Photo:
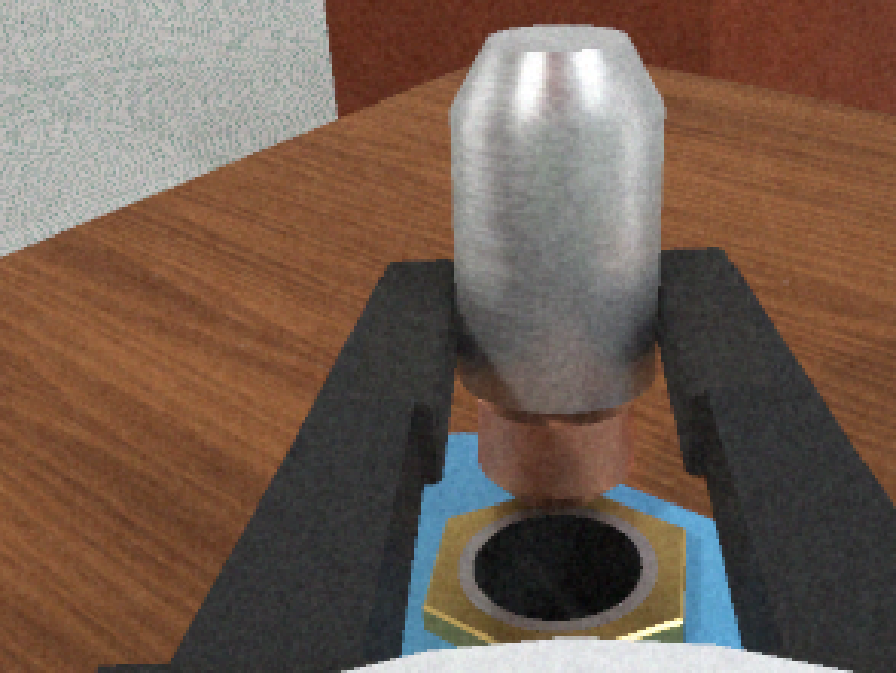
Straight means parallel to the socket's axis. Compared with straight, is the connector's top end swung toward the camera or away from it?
The top end is swung away from the camera.
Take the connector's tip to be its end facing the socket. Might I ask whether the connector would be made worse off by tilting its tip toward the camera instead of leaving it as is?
Yes
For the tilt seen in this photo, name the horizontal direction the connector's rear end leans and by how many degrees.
Right, 2°
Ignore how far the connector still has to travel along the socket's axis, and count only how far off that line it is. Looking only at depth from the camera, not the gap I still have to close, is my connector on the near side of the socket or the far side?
It's on the far side.
